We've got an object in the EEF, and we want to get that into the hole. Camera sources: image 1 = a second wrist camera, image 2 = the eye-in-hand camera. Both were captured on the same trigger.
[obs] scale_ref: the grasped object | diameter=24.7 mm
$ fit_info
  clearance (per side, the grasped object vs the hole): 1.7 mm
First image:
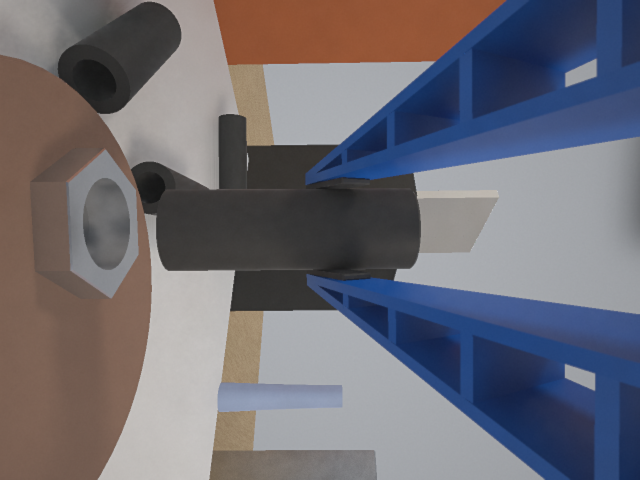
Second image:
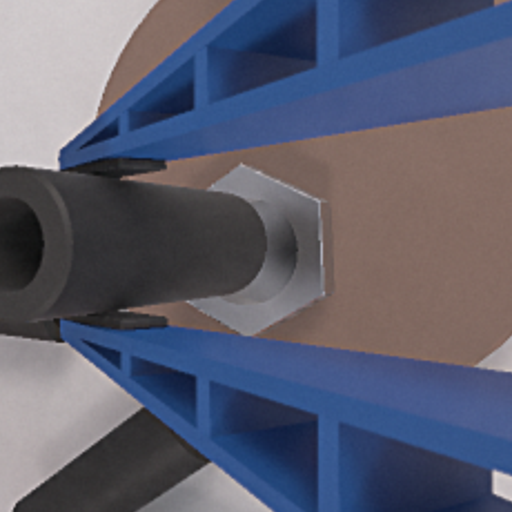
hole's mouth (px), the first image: (109, 224)
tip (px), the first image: (170, 230)
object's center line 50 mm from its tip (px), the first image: (334, 229)
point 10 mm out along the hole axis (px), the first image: (141, 223)
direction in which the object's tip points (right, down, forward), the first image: [-1.00, 0.01, -0.03]
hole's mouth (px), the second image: (244, 251)
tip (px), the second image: (217, 244)
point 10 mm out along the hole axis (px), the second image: (229, 252)
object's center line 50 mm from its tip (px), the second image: (95, 244)
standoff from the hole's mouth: 19 mm
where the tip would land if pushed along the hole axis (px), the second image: (247, 243)
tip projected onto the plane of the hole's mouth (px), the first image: (107, 231)

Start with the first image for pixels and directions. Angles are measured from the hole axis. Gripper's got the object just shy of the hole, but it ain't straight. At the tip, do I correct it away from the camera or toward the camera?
Away

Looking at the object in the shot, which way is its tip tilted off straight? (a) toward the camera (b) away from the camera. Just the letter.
a
